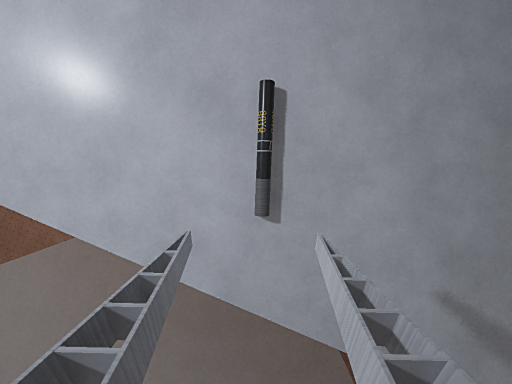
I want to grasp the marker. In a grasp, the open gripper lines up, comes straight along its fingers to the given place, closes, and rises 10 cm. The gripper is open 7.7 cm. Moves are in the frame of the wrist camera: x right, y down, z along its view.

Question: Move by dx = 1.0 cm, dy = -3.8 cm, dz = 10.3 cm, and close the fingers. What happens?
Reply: It's held firmly, and lifts cleanly.

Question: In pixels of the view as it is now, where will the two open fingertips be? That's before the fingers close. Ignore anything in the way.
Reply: (228, 183) and (299, 185)
